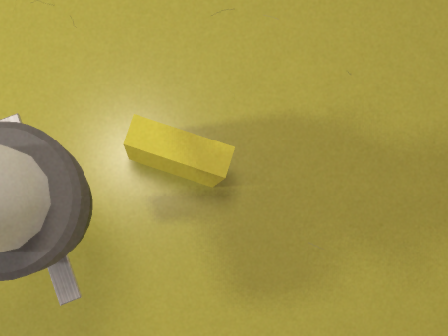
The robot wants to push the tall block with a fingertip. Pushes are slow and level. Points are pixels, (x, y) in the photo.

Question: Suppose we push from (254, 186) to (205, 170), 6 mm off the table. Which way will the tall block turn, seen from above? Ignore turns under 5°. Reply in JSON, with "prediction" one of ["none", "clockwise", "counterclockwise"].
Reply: {"prediction": "none"}

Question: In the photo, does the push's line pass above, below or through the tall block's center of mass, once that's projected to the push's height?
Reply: Through it

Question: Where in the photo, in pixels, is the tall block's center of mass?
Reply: (176, 153)

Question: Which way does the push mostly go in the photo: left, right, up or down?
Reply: left
